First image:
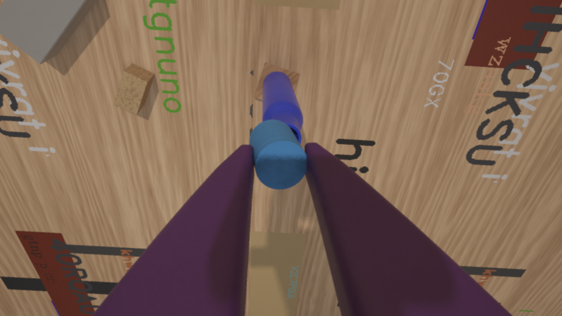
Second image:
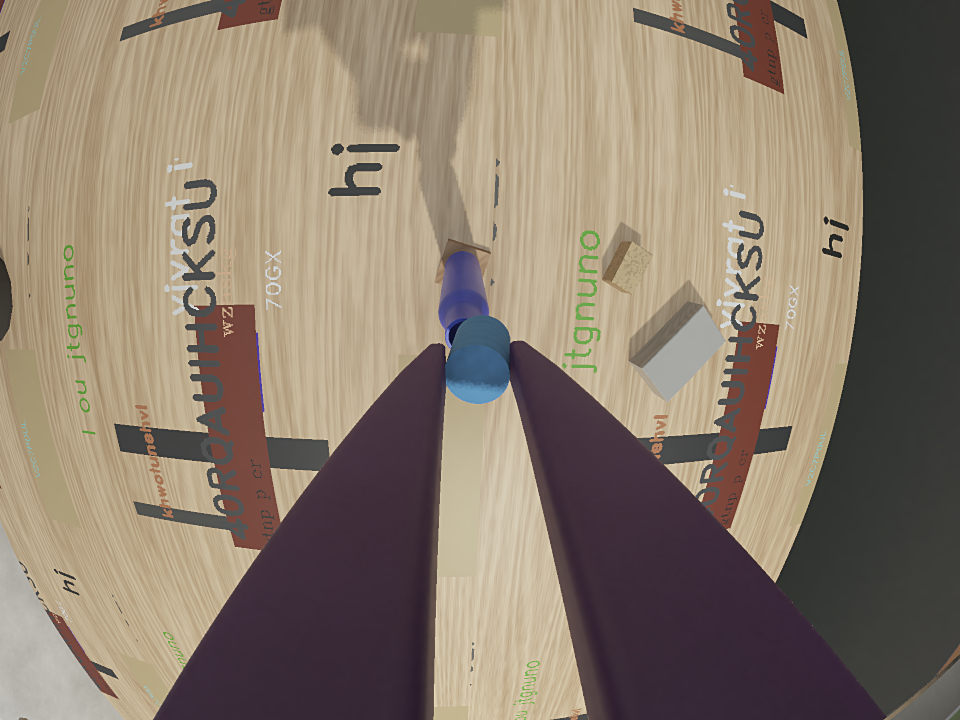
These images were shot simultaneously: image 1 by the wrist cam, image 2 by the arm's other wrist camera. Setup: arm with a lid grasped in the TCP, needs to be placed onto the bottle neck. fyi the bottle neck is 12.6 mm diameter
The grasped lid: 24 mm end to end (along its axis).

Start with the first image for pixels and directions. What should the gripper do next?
Tilt the lid's back end 6.8° to the left, pivoting on its leading end. Shift the lid 6 mm to the right and 1 mm further from the camera. Then guide it straight on.
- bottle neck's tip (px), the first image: (285, 138)
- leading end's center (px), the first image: (271, 140)
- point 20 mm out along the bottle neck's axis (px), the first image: (289, 159)
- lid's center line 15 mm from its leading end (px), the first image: (277, 155)
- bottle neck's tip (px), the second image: (464, 336)
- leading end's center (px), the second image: (482, 341)
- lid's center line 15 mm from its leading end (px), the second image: (479, 361)
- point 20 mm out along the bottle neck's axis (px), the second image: (465, 363)
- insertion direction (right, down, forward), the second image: [-0.05, -0.42, 0.91]
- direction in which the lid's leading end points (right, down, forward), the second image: [0.07, -0.42, 0.90]
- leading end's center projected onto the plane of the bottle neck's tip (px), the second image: (482, 337)
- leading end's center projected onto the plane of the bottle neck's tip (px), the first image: (271, 138)
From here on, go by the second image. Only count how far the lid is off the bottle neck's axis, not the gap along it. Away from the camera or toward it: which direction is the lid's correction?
Toward the camera.
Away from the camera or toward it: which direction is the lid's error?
Away from the camera.
